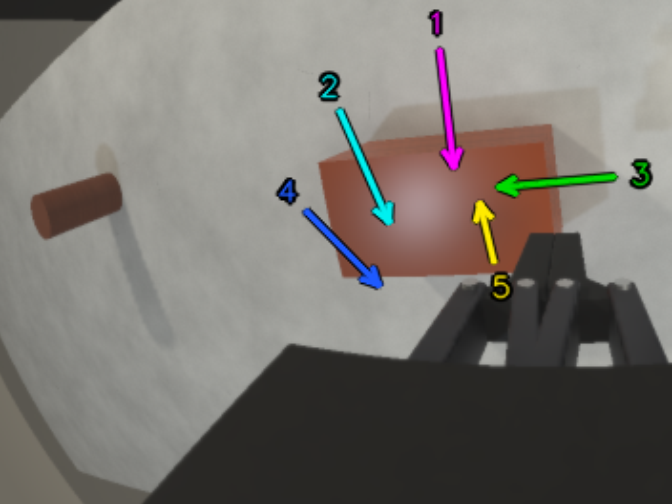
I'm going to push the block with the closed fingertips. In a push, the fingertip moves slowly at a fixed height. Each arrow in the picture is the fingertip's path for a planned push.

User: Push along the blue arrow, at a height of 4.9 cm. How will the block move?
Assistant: It slides, and turns counterclockwise by about 25° (seen from above).
